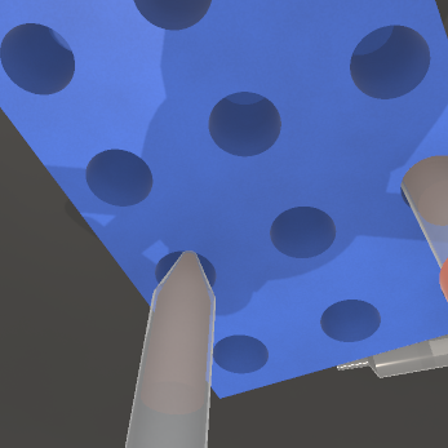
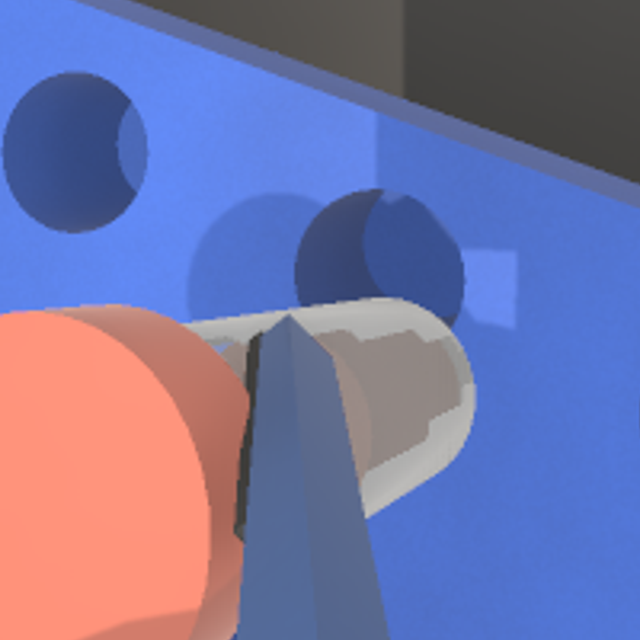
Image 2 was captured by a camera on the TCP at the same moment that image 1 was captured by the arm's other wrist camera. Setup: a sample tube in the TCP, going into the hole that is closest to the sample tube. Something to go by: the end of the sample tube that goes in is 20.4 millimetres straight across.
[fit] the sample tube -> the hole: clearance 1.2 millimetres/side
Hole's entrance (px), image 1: (185, 274)
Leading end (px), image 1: (189, 255)
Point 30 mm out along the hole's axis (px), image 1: (175, 342)
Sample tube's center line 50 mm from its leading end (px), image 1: (172, 398)
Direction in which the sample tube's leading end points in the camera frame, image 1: [0.05, -0.56, 0.82]
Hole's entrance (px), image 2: (378, 277)
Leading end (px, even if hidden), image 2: (429, 375)
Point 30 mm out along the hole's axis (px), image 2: (317, 312)
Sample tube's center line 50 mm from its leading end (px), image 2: (279, 429)
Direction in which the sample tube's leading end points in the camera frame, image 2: [0.38, 0.17, 0.91]
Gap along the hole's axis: 4 mm
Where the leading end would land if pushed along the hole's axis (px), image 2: (435, 368)
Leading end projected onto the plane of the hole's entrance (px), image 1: (190, 246)
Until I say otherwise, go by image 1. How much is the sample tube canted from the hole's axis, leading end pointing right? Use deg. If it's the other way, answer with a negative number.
-1.1
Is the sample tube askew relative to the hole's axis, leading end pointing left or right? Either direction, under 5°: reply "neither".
neither
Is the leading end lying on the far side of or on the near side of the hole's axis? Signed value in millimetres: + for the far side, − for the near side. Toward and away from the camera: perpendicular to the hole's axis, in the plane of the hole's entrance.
-14
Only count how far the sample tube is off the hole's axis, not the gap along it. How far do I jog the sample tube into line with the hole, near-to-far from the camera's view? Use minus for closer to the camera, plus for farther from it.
+14 mm
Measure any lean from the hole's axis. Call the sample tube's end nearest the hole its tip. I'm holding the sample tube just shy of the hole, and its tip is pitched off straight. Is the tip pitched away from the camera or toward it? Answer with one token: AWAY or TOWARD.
TOWARD
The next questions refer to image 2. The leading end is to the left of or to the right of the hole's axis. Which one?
Right
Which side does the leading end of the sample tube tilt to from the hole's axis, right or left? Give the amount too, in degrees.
Right, 5.2°
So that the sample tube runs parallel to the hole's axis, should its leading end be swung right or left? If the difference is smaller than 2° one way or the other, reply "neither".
Left
